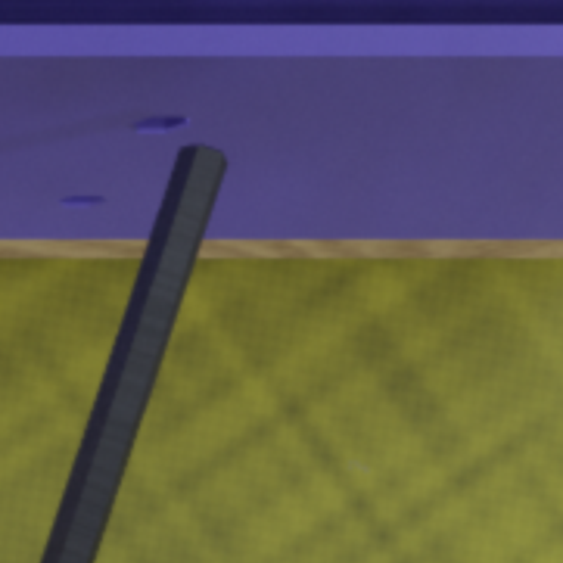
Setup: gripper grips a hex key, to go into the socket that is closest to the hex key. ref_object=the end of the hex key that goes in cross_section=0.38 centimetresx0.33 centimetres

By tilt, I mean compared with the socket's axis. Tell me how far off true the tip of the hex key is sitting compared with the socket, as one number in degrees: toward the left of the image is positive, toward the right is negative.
-18°
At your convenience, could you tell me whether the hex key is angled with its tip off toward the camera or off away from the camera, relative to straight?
Away
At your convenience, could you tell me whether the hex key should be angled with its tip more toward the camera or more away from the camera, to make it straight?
Toward
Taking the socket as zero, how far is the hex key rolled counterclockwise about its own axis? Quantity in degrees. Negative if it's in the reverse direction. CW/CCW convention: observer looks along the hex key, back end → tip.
0
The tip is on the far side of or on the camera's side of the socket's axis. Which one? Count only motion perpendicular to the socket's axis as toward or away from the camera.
camera's side
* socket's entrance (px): (159, 125)
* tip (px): (204, 153)
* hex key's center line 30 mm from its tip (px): (75, 537)
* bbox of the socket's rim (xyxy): [132, 117, 186, 132]
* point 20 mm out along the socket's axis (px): (163, 377)
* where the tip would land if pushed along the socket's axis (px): (203, 97)
